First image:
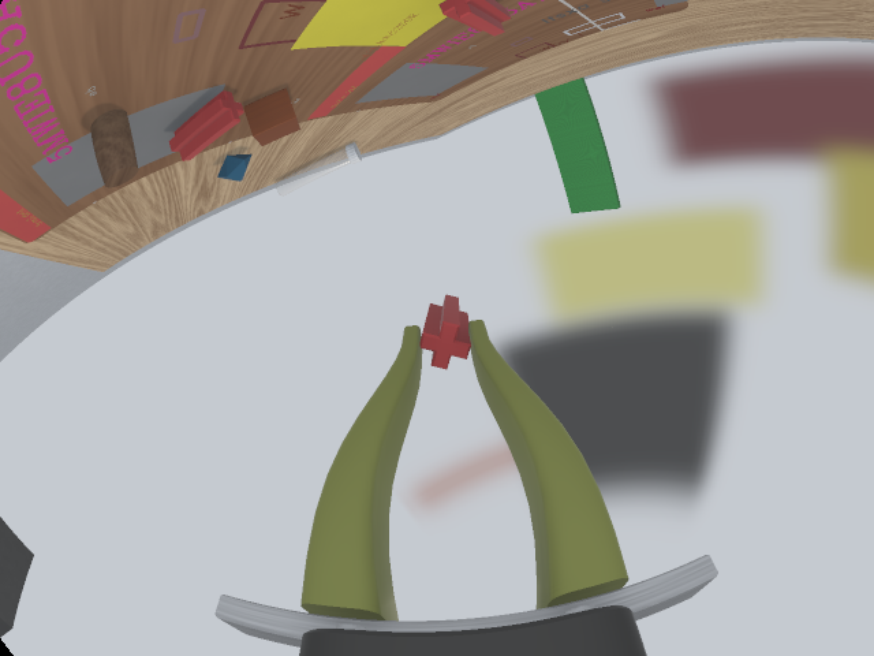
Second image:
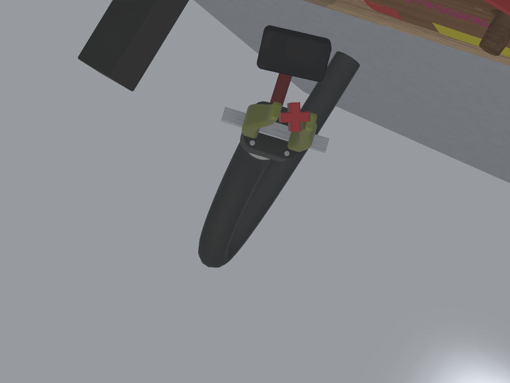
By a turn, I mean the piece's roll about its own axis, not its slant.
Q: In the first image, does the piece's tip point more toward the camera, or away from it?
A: away

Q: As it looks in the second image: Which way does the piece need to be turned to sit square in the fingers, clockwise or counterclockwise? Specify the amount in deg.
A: clockwise, 19.2°

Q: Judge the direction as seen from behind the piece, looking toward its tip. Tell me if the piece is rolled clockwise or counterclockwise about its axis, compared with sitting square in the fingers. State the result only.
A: clockwise

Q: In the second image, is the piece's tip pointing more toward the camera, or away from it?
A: toward
